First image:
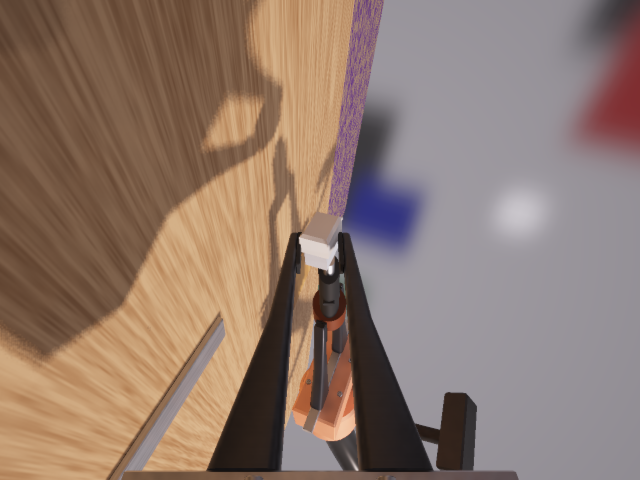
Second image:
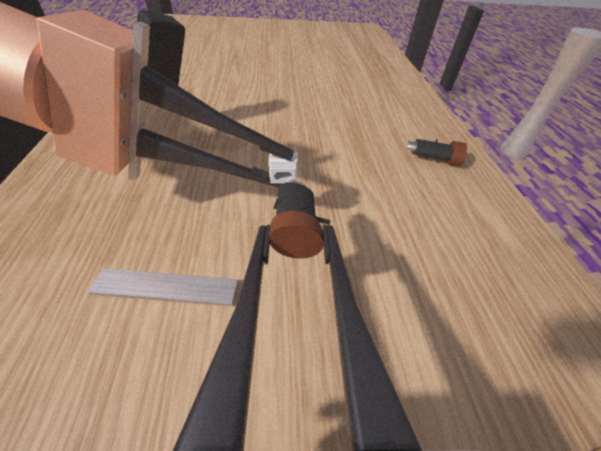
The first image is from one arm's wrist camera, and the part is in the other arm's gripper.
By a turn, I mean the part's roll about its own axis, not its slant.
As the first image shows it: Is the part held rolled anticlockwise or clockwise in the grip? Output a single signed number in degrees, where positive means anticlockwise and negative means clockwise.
19
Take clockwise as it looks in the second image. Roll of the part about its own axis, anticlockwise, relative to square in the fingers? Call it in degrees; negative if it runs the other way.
-19
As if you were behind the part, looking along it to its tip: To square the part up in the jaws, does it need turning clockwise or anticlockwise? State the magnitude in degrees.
19 deg anticlockwise
